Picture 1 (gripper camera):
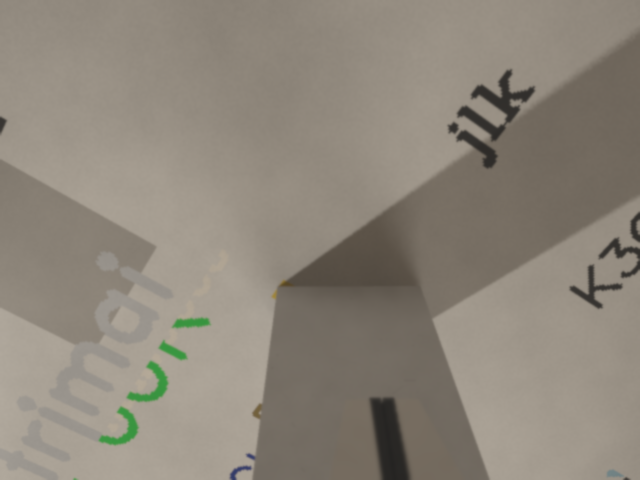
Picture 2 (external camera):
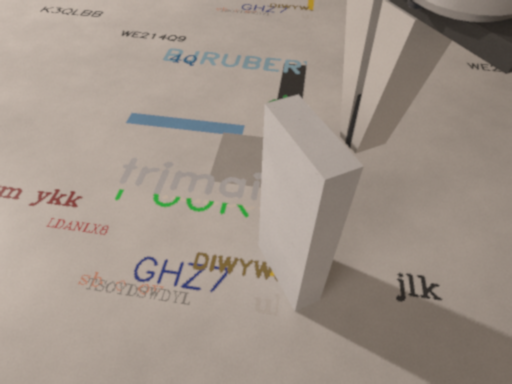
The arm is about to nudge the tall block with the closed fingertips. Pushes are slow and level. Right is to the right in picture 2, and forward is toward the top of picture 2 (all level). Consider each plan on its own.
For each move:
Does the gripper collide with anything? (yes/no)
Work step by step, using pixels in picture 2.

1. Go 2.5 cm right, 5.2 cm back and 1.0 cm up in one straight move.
Path of the gripper's tip: (362, 141) to (482, 231)
Height above the table: 8.8 cm to 9.8 cm
Nothing is in the way.
Answer: no

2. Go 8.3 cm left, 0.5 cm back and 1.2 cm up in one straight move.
Path of the gripper's tip: (362, 141) to (151, 123)
Height above the table: 8.8 cm to 10.0 cm
After 1.3 cm, a finger hits the tall block at (321, 121).
Answer: yes
